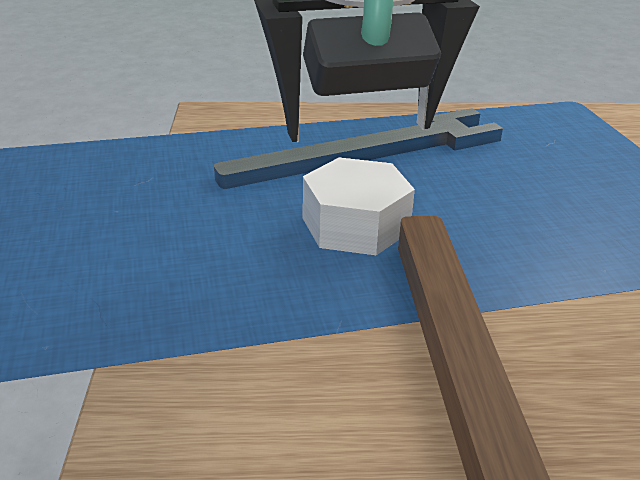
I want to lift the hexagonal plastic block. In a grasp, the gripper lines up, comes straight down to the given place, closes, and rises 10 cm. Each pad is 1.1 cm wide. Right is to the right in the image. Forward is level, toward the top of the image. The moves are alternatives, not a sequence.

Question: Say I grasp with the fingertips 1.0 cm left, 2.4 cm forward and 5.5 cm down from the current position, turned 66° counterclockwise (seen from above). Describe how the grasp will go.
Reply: A finger hits the hexagonal plastic block on the way in.

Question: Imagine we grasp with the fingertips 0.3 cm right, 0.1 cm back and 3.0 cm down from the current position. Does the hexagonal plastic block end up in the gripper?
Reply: No

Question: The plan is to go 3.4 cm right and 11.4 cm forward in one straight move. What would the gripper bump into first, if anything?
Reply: Nothing
